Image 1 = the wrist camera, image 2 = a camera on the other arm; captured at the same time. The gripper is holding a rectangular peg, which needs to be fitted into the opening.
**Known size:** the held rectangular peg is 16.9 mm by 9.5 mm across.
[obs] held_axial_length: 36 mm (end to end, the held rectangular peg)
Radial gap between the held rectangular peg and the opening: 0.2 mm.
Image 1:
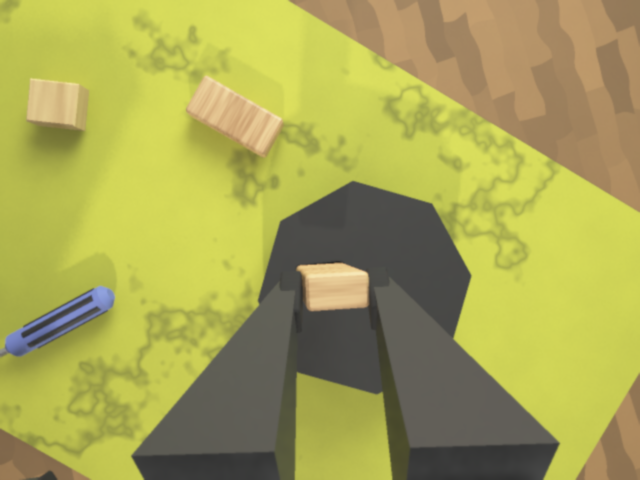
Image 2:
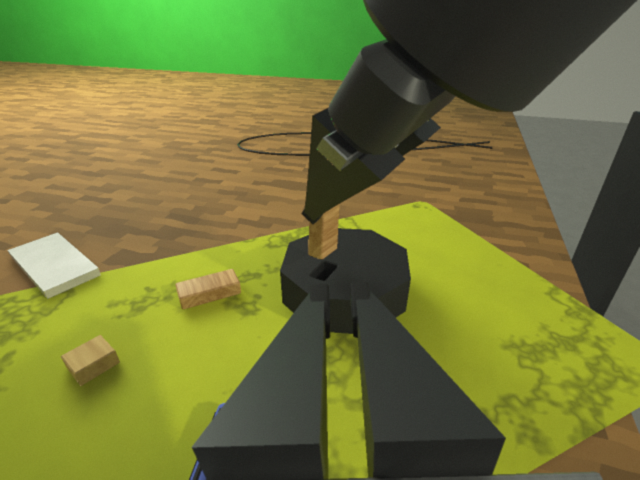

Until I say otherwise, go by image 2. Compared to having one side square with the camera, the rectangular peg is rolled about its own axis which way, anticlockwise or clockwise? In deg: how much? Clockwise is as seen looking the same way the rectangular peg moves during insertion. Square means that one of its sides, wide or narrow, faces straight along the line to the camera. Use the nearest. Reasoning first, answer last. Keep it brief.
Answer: Across its leading end, its midline runs from (316, 250) to (328, 254)
Square to the camera, that would run from (315, 251) to (330, 252)
So it's rolled about 31° clockwise
Answer: Clockwise, 31°
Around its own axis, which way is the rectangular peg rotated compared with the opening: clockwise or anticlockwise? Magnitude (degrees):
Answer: Clockwise, 4°
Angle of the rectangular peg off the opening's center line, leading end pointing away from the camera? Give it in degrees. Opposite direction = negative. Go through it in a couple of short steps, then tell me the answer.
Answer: If it were straight, the rectangular peg would be seen about 57° from end-on
It's seen about 62° from end-on
Its back end leans 62 - 57 = 5° further from the camera, so its leading end points nearer to the camera
Answer: -5
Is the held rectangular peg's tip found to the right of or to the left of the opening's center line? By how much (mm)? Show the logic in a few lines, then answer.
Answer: Leading end at (322, 252), opening at (324, 270)
Gap along the axis ≈ 12.1 mm
Pushed straight in, it lands at (322, 269)
Its miss has a component of 1.4 px to the left
Scale that way ≈ 1.73 px/mm
Offset = 1.4 / 1.73 = 0.8 mm
Answer: Left, 0.8 mm
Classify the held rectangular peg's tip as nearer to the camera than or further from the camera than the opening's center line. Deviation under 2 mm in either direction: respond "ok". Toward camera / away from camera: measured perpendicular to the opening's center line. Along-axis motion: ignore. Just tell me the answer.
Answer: ok
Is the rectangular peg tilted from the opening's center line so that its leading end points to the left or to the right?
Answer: Left
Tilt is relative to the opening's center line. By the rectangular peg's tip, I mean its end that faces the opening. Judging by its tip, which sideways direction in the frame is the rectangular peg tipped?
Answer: Left
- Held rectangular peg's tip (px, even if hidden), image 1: (321, 278)
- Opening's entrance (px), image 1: (320, 276)
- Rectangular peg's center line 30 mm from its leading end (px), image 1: (334, 288)
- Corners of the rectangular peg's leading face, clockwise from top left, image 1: (298, 267), (342, 265), (343, 288), (299, 291)
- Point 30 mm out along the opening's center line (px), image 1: (323, 288)
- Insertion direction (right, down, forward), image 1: [-0.02, -0.02, 1.00]
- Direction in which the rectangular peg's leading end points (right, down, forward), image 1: [-0.11, 0.00, 0.99]
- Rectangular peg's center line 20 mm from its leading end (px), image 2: (324, 219)
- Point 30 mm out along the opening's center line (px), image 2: (324, 224)
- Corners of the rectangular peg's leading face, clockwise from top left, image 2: (309, 255), (324, 245), (335, 249), (321, 259)
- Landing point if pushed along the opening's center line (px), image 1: (320, 274)
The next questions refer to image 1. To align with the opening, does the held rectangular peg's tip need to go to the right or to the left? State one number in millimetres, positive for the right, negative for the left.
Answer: 0.1
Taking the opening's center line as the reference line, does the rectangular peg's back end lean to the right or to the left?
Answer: Right
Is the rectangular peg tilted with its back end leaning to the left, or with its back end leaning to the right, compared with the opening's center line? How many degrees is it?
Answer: Right, 5°
